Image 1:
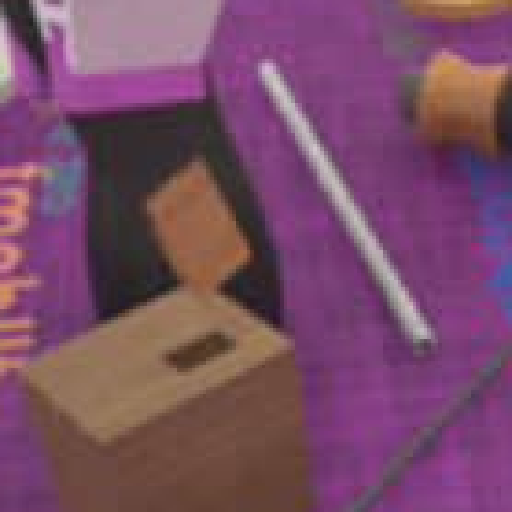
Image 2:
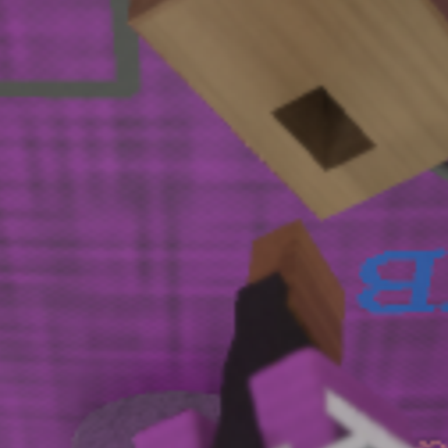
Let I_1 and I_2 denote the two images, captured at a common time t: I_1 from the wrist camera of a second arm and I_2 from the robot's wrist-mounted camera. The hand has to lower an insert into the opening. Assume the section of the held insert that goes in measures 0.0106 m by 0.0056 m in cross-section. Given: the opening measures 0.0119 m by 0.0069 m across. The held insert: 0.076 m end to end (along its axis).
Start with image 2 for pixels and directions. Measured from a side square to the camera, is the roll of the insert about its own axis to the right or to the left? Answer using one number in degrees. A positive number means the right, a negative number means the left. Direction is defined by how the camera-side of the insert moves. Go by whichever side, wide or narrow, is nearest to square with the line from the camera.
-32.2
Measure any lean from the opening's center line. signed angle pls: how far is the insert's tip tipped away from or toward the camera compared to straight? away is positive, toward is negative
+19.3°
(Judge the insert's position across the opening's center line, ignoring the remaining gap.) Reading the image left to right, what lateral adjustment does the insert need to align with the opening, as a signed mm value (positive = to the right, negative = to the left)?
+2.9 mm
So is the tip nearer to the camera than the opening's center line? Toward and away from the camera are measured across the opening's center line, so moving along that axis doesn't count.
no
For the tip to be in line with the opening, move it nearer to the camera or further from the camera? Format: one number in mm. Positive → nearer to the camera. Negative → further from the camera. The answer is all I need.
+5.4
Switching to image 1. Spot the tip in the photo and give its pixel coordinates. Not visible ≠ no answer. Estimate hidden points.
(218, 272)
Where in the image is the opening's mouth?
(199, 351)
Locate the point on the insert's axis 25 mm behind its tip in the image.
(134, 124)
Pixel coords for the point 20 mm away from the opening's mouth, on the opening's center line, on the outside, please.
(177, 236)
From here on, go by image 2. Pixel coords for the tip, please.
(299, 264)
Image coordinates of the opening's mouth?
(324, 129)
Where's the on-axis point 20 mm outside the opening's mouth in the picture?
(326, 267)
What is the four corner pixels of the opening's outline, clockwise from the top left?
(269, 112), (321, 85), (377, 146), (326, 171)
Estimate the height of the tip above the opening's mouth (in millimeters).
14.9 mm
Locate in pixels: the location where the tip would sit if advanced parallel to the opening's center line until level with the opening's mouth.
(299, 164)
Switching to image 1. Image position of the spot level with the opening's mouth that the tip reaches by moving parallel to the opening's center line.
(232, 356)
